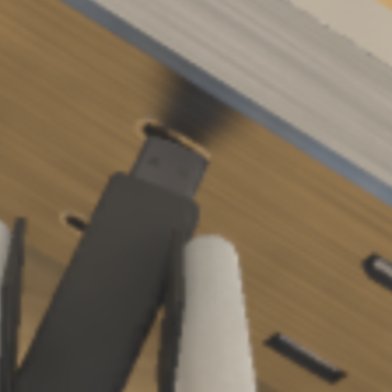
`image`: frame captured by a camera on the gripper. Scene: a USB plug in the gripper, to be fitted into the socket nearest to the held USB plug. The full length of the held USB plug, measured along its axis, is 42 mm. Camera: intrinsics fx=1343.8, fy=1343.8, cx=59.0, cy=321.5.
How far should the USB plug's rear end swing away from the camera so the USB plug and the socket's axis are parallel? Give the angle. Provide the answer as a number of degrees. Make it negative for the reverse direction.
-11

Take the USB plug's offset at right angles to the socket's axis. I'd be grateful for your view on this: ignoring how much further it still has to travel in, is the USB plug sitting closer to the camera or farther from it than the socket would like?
closer

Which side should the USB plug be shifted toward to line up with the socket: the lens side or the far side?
the far side

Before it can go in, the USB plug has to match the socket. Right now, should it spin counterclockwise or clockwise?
clockwise

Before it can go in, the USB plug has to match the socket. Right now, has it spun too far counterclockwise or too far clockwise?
counterclockwise
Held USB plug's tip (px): (178, 149)
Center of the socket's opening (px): (172, 143)
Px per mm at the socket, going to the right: 8.2
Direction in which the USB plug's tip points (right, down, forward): [0.41, -0.86, 0.31]
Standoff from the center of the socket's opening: 2 mm
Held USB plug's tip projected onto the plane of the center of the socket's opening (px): (182, 139)
